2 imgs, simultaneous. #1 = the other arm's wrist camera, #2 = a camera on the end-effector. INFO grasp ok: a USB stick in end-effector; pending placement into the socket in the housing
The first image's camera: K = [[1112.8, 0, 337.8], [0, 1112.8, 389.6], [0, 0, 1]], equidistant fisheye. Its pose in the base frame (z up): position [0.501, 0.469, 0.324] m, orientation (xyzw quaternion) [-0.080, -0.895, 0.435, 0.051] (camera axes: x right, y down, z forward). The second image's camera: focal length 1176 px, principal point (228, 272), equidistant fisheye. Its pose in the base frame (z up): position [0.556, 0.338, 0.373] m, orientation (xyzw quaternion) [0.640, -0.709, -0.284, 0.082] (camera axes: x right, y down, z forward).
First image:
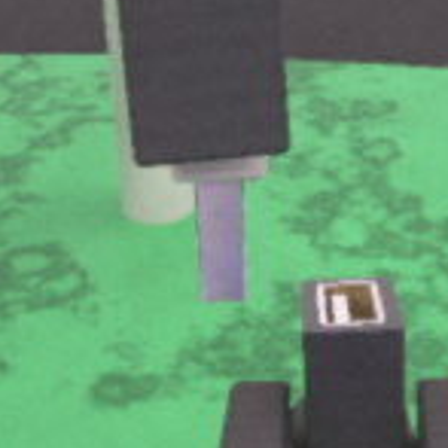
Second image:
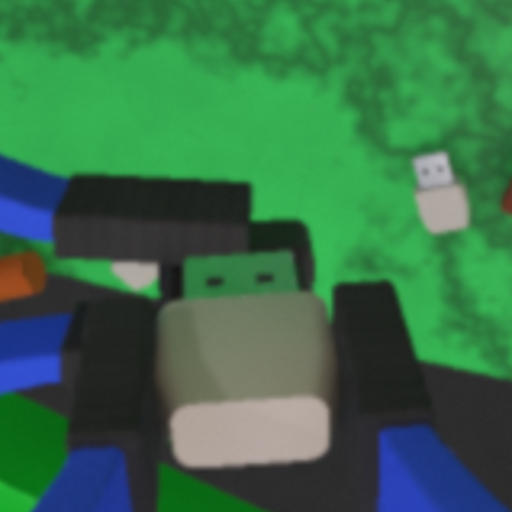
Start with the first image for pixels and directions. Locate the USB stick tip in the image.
(224, 284)
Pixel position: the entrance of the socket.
(349, 302)
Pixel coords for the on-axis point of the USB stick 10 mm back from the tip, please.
(220, 186)
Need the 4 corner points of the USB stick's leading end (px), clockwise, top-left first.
(203, 269), (246, 267), (247, 302), (199, 303)
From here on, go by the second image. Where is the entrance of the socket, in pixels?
(240, 353)
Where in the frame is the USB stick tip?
(239, 271)
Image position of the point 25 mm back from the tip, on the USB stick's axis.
(248, 406)
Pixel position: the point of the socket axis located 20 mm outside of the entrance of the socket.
(246, 457)
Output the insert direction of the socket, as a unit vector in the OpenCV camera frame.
[-0.02, -0.48, 0.88]
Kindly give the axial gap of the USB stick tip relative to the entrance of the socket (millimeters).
2 mm
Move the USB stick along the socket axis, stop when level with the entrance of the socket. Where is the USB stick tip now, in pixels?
(238, 260)
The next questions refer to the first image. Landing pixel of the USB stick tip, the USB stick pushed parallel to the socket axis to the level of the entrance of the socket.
(225, 307)
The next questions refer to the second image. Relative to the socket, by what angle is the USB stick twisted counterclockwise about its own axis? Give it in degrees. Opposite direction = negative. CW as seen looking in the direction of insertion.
2.7
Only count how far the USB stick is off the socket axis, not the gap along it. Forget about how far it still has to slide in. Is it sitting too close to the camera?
Yes
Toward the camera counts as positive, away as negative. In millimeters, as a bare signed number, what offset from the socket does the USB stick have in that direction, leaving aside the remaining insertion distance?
12
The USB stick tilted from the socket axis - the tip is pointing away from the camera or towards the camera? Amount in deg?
Towards, 1.5°
